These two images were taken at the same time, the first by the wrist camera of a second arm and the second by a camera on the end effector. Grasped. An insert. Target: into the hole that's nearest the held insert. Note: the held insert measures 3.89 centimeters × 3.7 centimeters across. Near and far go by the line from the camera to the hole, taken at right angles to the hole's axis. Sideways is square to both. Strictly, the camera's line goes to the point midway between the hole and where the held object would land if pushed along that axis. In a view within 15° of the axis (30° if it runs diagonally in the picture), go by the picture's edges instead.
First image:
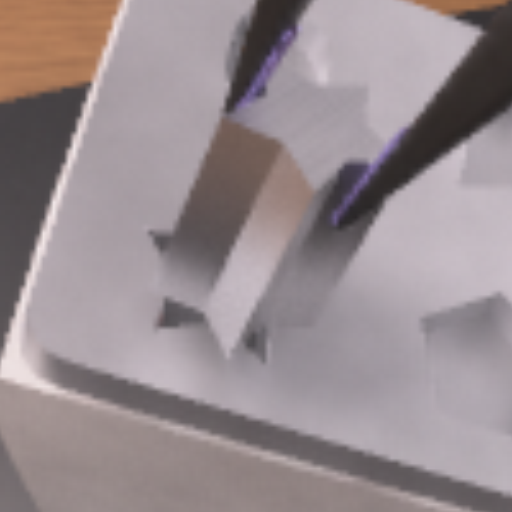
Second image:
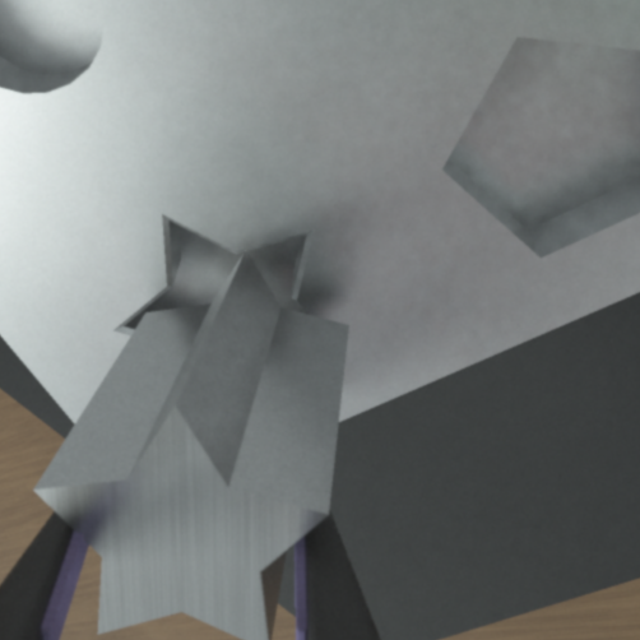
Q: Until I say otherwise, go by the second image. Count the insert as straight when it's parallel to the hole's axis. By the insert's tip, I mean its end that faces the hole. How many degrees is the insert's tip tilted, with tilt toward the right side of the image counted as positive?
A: 5°
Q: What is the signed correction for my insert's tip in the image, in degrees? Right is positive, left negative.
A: -5°
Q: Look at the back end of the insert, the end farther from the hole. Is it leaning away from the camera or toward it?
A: Toward it
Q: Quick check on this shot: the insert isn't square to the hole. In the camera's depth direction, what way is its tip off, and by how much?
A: Away from the camera, 7°
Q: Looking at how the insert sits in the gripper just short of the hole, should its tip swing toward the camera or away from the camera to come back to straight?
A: Its tip should swing 7° toward the camera.
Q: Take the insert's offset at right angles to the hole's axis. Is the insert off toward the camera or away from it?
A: away
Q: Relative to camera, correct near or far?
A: Near
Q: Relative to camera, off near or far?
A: Far
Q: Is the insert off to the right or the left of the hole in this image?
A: The right
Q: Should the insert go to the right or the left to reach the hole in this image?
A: The left
